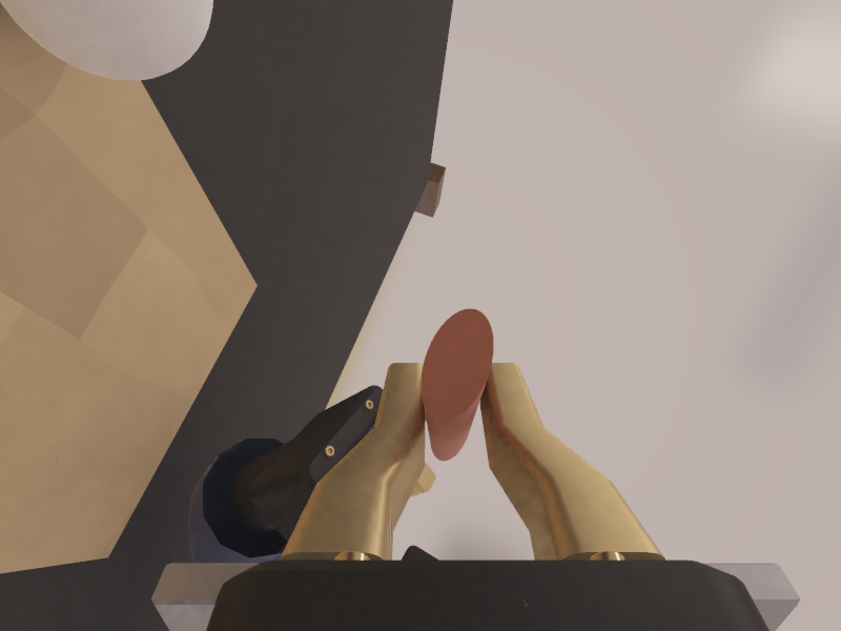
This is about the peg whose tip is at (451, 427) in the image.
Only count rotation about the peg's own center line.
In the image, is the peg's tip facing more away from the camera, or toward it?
away
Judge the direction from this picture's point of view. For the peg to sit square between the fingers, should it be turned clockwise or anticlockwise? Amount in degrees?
20 degrees anticlockwise
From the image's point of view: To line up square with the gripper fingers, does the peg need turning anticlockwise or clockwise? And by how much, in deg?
20 degrees anticlockwise
